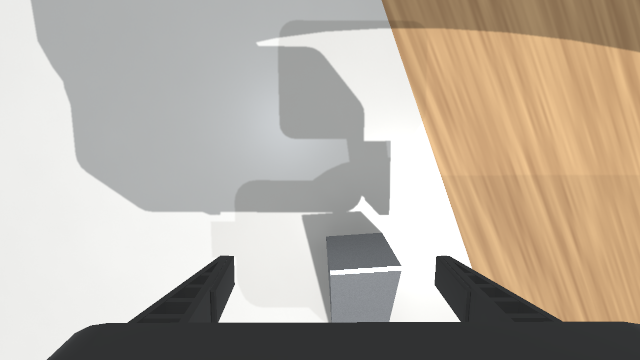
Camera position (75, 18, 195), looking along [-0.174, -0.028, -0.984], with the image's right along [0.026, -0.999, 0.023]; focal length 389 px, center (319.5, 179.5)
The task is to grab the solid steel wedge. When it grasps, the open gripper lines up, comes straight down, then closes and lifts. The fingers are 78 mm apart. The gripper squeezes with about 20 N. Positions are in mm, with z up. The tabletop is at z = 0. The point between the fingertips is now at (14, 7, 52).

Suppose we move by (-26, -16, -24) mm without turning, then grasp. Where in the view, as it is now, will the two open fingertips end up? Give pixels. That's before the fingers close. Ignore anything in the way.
(281, 302) and (448, 302)

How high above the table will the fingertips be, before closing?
28 mm

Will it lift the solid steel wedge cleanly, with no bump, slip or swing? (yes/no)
yes
